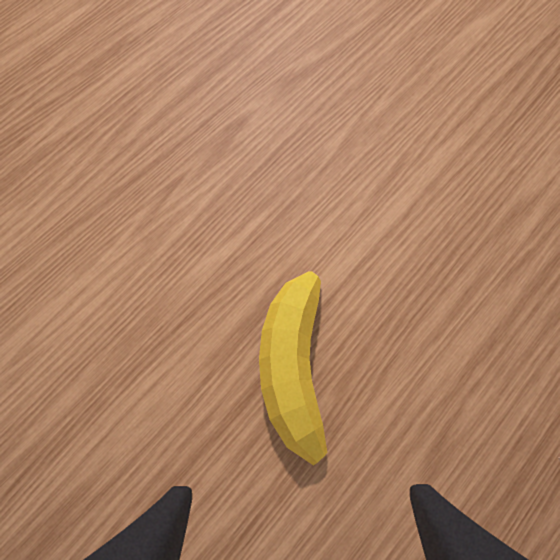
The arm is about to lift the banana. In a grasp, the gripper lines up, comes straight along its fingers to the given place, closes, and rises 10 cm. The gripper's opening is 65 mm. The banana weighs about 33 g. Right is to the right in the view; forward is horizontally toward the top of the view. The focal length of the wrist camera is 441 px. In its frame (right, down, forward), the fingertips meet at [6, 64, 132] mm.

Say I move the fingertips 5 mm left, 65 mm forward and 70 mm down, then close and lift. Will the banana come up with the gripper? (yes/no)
no

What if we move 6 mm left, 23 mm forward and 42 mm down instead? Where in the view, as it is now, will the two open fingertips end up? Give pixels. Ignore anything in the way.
[204, 418] and [363, 416]
